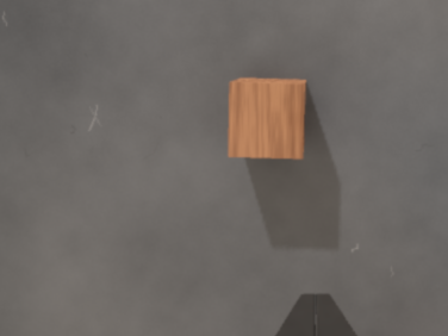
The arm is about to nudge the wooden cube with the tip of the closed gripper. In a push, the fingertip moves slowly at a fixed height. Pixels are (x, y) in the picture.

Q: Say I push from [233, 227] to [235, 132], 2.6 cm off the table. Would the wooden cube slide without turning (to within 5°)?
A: No.
